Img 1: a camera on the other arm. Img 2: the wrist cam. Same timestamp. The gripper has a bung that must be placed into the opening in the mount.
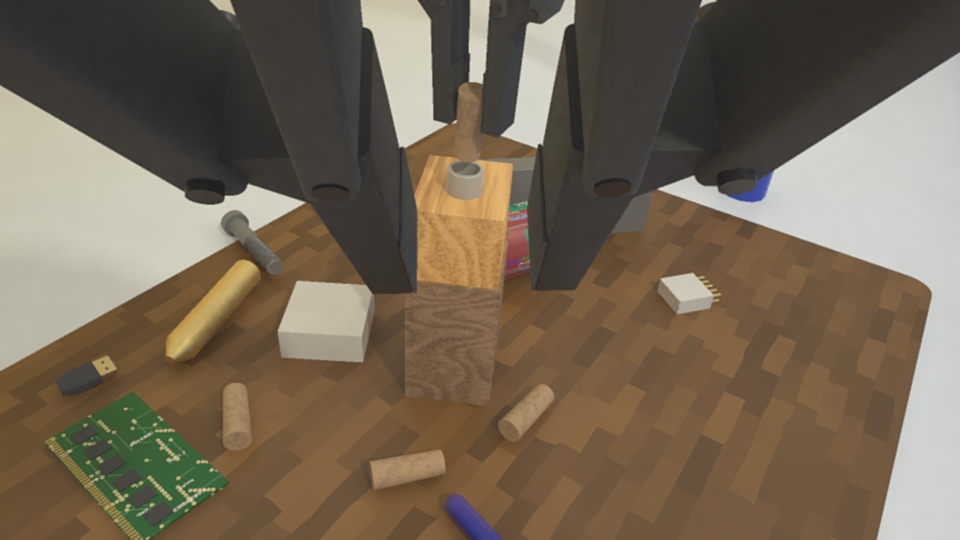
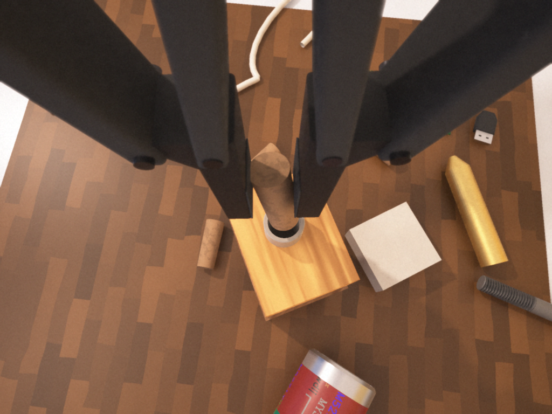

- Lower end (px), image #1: (467, 153)
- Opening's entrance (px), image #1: (465, 168)
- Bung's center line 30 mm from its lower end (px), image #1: (473, 103)
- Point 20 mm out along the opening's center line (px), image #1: (467, 130)
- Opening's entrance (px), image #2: (284, 221)
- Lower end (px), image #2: (283, 217)
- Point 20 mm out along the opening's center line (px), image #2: (285, 209)
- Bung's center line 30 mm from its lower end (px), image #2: (271, 179)
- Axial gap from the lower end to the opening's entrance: 8 mm
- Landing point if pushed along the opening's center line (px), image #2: (283, 221)
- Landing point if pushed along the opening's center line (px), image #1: (466, 168)
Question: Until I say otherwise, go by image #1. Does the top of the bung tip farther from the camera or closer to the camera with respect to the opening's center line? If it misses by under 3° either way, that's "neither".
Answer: Closer
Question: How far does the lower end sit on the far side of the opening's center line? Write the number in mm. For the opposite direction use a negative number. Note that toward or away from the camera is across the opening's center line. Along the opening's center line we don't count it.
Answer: 0
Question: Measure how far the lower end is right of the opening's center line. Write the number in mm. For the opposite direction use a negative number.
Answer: 0
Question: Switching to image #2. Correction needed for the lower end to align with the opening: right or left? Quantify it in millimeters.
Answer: 0 mm
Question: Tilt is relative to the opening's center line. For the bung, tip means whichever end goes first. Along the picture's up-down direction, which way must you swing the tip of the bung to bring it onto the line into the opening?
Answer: Upward
